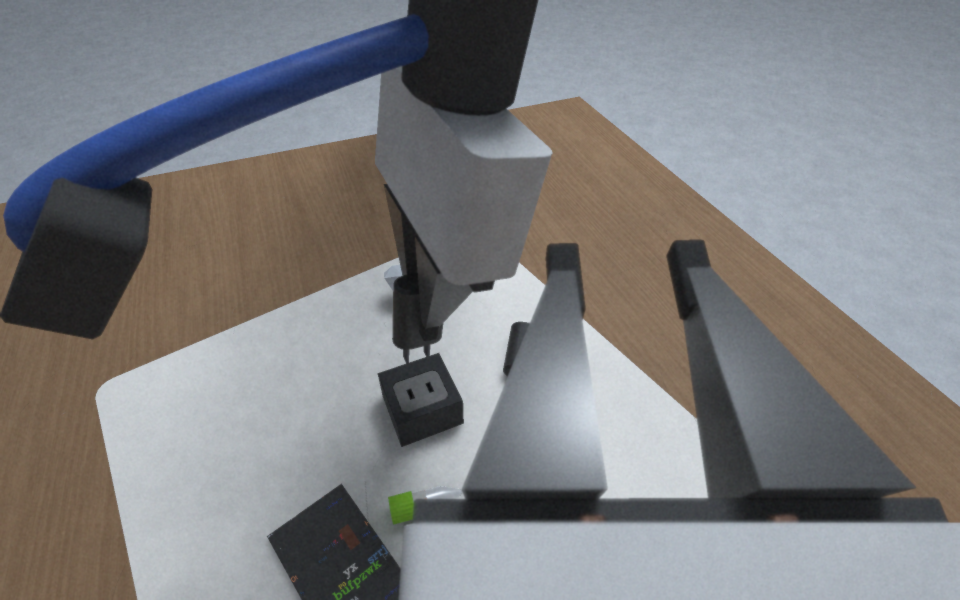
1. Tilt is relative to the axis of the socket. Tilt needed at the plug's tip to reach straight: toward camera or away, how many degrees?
Away, 2°
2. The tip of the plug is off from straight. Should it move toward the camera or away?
away
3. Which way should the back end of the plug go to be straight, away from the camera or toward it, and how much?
Toward the camera, 2 degrees.
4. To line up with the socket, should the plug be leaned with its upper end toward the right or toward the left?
Its upper end should be leaned toward the left.
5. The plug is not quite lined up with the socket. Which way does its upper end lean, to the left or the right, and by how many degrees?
To the right, 7°
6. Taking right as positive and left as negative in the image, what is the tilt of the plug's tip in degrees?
-7°
